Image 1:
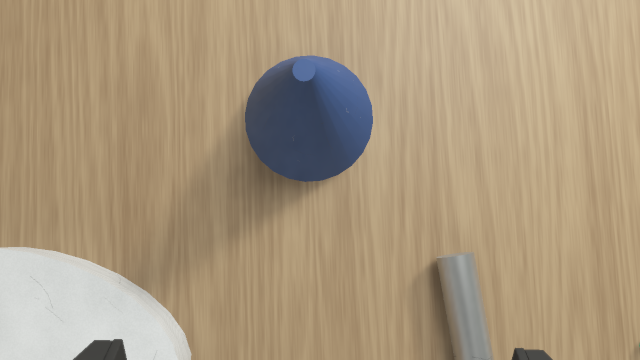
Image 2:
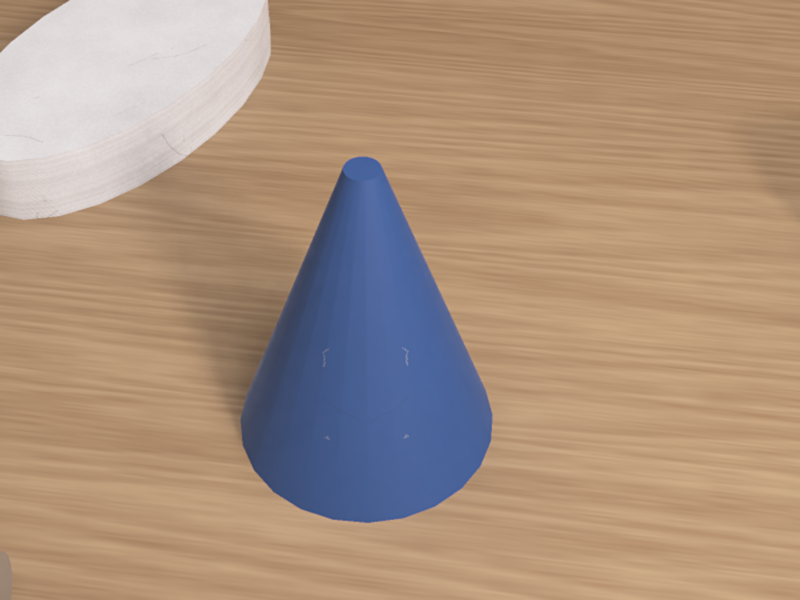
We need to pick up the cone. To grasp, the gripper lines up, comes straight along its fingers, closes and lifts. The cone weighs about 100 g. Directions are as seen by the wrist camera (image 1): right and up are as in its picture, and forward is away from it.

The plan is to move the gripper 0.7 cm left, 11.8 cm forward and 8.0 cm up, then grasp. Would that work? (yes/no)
yes

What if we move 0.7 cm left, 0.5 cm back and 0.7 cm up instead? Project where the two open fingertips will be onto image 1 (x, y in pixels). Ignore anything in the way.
(88, 329) and (488, 338)
